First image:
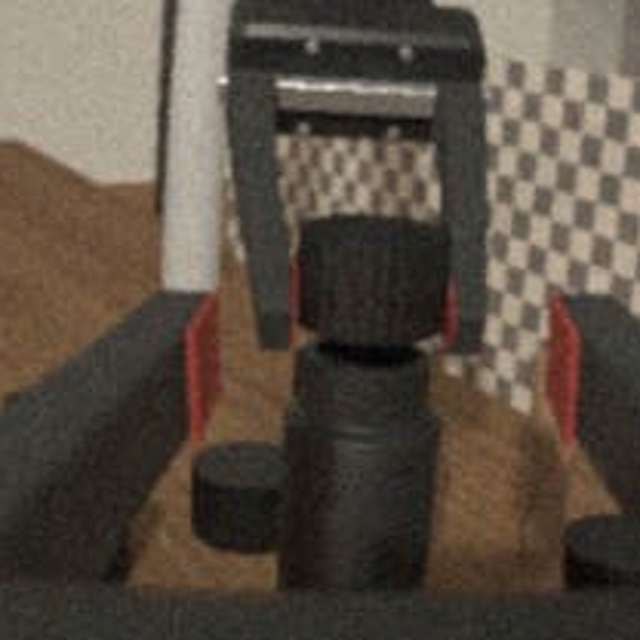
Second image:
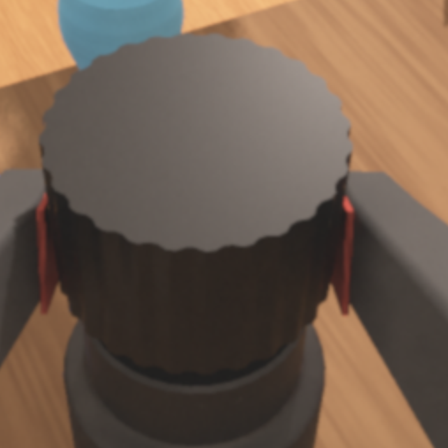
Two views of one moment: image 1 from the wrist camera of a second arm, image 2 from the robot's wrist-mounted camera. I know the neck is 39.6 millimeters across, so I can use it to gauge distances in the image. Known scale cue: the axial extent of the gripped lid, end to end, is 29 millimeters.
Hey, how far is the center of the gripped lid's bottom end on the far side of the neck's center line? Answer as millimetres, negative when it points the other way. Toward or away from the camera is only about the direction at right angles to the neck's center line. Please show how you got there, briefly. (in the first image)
The first image: leading end at (369, 322), neck at (367, 351)
The second image: leading end at (195, 257), neck at (194, 291)
Let g be the gap along the axis, d the offset away from the first image's camera, and s the offset to the right in the first image
s ≈ 0.0 mm
In the first image it looks 9.0 mm out along the axis: 0.95 g + 0.31 d = 9.0
In the second image it looks 5.6 mm out along the axis: 0.61 g - 0.79 d + 0.1 s = 5.6
Solving: g = 9.4 mm, d = 0.2 mm
Answer: 0.2
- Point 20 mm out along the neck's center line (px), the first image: (371, 288)
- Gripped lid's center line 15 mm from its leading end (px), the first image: (372, 274)
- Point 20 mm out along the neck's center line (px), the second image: (195, 213)
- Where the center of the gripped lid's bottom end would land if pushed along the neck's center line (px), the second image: (194, 292)
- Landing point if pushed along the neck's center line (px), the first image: (367, 351)
